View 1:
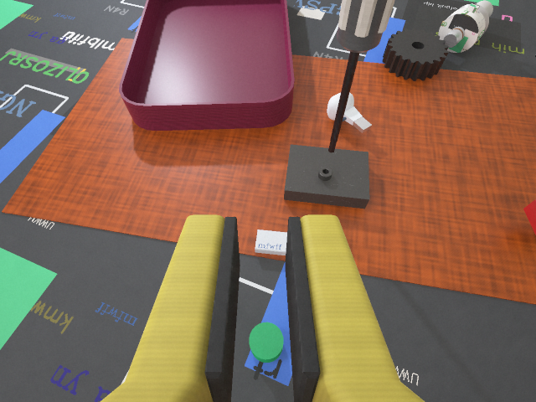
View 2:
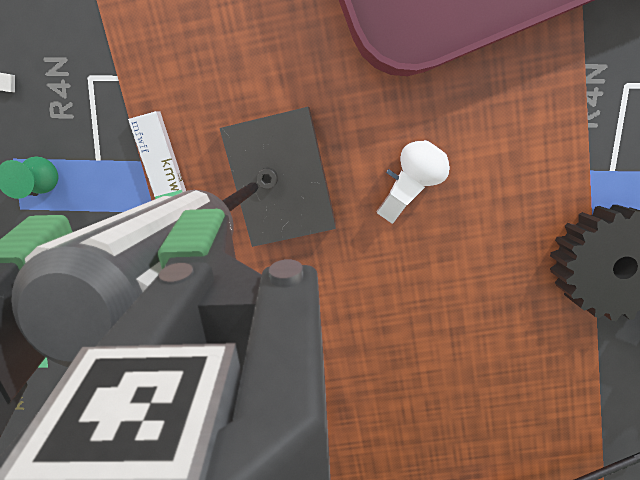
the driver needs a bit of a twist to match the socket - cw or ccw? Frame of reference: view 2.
ccw
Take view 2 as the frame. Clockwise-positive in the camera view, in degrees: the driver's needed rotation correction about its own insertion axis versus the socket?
-10°
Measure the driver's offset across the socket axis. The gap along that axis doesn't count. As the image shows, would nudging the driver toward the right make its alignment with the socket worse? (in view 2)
No
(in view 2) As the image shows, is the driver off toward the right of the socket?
No
